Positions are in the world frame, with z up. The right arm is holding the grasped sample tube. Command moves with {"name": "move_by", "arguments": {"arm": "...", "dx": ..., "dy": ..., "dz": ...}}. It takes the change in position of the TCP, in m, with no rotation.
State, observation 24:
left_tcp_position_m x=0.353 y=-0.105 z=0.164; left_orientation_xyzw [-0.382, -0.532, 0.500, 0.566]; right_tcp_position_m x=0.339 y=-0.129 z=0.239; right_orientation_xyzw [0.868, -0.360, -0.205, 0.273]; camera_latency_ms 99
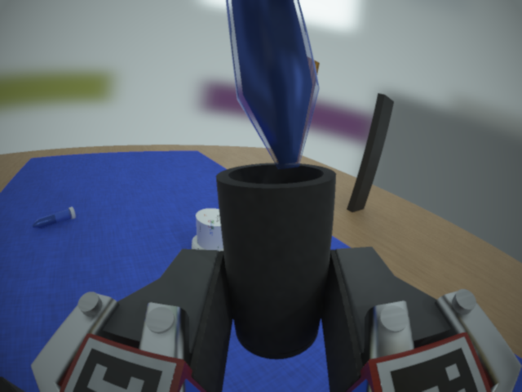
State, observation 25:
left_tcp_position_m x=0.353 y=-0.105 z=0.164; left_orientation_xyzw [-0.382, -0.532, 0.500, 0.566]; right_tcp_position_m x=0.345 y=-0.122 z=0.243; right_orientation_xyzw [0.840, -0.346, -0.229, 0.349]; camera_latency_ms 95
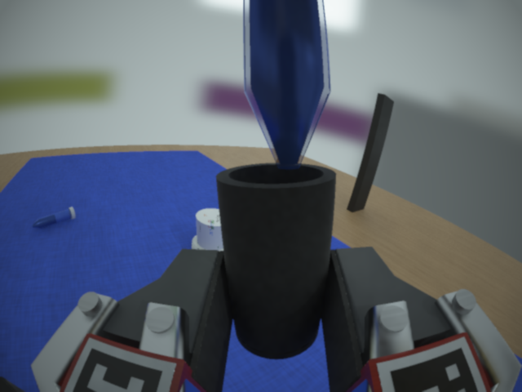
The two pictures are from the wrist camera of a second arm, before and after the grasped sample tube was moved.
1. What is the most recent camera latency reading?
95 ms
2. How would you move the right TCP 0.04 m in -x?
{"name": "move_by", "arguments": {"arm": "right", "dx": -0.040, "dy": 0.000, "dz": 0.000}}
